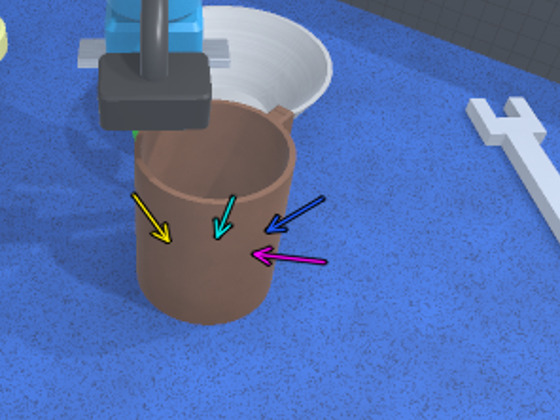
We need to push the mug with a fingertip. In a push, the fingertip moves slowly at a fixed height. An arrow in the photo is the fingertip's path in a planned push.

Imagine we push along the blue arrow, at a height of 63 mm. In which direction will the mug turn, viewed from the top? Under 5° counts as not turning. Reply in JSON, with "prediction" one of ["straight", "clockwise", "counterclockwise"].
{"prediction": "clockwise"}

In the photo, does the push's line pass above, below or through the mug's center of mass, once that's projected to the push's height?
Below it

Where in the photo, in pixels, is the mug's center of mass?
(214, 217)

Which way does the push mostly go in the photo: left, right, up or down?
left
